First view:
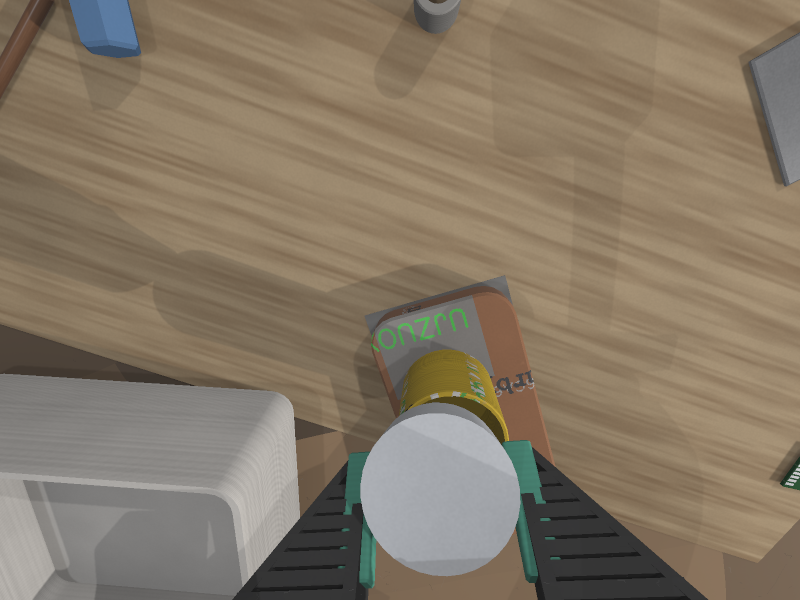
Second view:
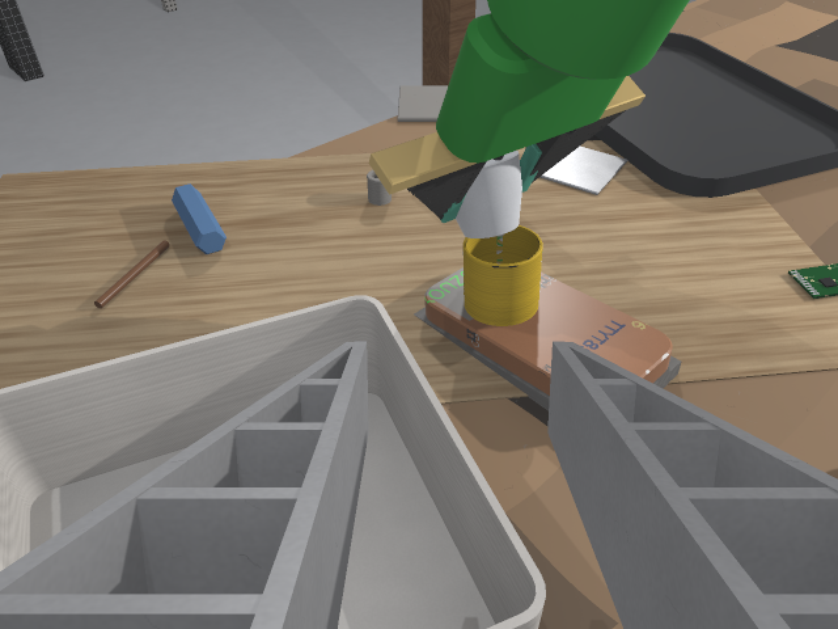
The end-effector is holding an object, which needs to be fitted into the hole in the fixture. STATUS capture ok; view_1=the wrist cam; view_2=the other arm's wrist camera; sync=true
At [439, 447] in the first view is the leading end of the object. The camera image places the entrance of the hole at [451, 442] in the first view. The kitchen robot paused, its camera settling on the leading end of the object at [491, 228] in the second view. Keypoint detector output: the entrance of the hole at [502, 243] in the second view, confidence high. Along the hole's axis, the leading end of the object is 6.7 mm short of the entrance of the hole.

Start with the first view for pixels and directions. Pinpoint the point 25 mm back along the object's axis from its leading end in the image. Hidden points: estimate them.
[438, 484]
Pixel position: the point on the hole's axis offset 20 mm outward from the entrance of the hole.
[455, 491]
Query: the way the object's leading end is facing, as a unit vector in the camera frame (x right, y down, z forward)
[0.11, 0.05, 0.99]
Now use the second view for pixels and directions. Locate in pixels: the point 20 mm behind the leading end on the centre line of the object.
[482, 183]
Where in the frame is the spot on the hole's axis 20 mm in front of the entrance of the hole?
[503, 202]
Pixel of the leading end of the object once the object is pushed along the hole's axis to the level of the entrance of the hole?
[490, 242]
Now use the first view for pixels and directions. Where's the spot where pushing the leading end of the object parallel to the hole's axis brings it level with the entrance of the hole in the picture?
[439, 433]
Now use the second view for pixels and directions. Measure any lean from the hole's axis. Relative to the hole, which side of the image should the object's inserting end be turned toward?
Left
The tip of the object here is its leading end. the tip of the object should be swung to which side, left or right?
left
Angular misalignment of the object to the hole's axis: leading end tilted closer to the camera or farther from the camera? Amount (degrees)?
closer, 15°
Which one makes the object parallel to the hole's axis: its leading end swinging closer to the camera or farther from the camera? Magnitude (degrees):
farther, 15°
